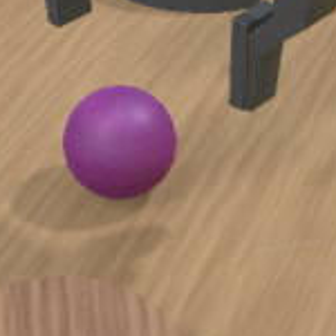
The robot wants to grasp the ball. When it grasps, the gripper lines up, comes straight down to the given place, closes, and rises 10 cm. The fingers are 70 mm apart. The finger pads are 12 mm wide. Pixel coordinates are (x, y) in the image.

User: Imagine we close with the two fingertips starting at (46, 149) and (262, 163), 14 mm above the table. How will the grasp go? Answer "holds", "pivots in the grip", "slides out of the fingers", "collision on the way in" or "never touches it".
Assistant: holds
